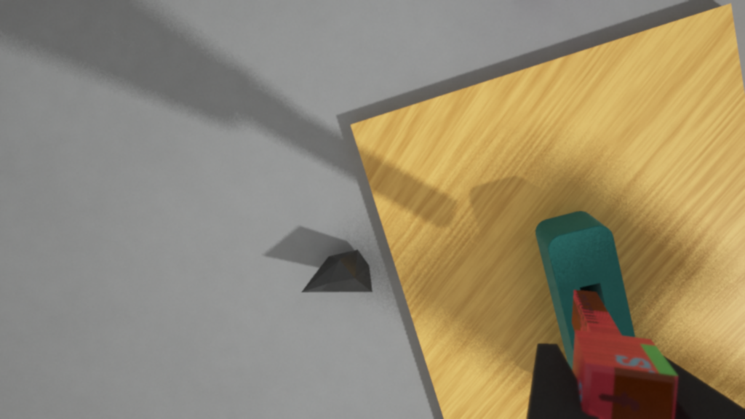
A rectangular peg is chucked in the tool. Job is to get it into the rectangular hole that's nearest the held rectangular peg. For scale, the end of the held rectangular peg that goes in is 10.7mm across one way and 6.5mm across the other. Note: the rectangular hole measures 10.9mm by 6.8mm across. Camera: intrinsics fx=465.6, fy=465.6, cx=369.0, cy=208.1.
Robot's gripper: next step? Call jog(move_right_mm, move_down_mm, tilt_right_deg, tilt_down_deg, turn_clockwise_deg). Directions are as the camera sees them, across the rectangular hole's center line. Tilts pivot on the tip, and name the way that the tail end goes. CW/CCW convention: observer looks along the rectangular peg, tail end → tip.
jog(7.3, 2.8, 11, 8, -17)

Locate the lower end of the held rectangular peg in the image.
[583, 307]

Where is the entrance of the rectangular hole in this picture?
[593, 299]

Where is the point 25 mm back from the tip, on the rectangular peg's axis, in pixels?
[595, 333]

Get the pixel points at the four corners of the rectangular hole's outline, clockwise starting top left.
[579, 287], [600, 282], [606, 311], [586, 315]

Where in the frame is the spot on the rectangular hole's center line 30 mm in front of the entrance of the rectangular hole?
[628, 344]

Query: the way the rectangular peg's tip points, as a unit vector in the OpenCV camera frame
[0.31, -0.08, 0.95]

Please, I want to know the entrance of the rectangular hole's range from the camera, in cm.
18.0 cm

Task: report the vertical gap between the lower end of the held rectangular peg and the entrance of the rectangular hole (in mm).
13.0

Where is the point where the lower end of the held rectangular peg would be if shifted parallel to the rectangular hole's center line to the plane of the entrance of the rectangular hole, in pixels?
[572, 290]

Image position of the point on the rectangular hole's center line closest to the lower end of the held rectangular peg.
[606, 316]
